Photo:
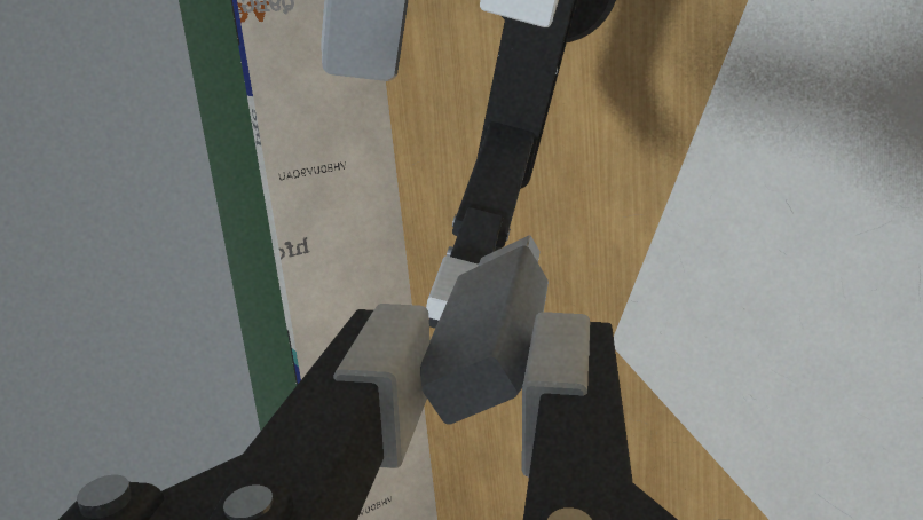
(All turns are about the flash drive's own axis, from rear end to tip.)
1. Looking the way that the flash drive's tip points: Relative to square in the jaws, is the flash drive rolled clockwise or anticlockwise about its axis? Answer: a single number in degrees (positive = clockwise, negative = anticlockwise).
-29
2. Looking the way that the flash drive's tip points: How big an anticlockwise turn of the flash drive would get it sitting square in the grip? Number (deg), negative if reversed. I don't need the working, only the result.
-29
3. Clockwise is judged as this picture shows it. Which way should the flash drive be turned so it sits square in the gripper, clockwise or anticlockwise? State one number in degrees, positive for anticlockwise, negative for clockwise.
-29
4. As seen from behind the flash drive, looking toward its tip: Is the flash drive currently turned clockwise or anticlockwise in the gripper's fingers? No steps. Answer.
anticlockwise
